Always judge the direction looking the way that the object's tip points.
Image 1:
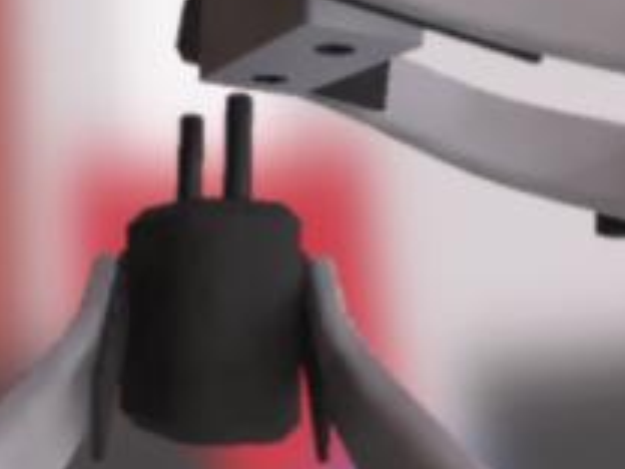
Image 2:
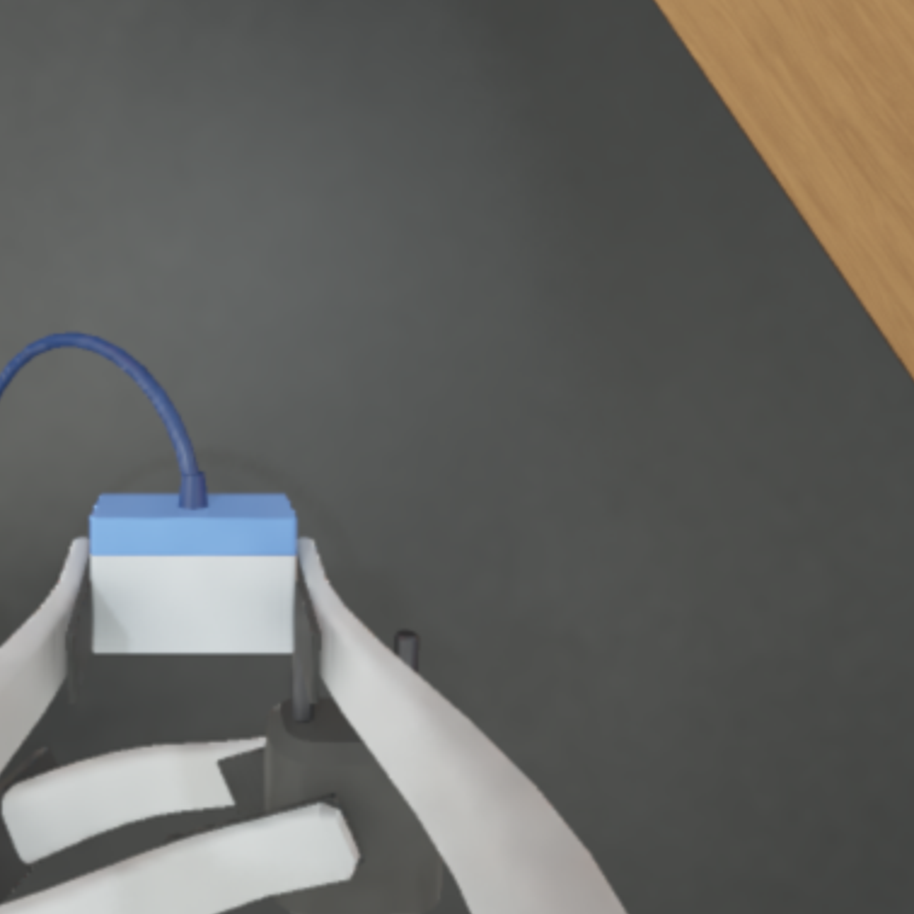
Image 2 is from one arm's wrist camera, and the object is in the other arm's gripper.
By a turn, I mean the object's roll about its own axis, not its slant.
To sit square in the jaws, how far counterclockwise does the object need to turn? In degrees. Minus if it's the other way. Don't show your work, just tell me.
24
